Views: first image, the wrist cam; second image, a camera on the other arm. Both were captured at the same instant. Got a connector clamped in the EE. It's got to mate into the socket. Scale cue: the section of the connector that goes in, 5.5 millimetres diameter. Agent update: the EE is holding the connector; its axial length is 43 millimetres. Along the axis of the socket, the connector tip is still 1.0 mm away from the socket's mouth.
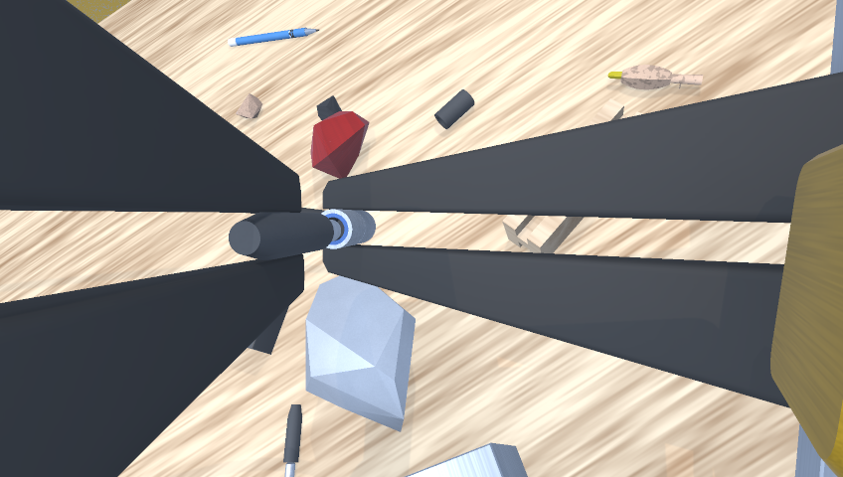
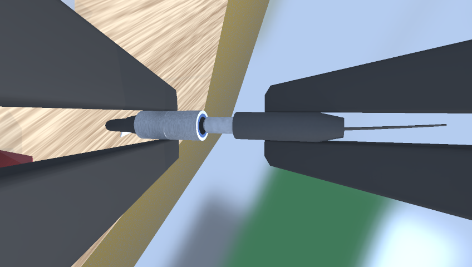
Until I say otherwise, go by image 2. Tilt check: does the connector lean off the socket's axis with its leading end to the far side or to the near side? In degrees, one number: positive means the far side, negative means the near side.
0
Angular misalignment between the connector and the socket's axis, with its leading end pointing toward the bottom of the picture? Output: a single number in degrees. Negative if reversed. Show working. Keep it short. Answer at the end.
Leading end at (205, 124)
30 mm back along its center line: (296, 126)
If it were straight, that would be at (296, 126)
The difference has a component of 0.6 px toward the bottom of the picture
At about 3.32 px/mm, that's 0.6 / 3.32 = 0.2 mm
Its back end leans asin(0.2 / 30) = 0° that way
Answer: 0
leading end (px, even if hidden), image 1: (331, 230)
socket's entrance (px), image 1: (333, 229)
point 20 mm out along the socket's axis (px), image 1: (301, 232)
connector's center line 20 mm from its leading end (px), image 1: (300, 233)
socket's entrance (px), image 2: (202, 125)
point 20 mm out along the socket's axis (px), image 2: (260, 126)
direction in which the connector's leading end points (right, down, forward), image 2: [-0.95, -0.03, 0.32]
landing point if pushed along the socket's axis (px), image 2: (202, 124)
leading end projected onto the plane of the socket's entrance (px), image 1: (333, 230)
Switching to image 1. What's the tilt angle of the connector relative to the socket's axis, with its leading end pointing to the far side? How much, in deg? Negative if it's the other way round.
0
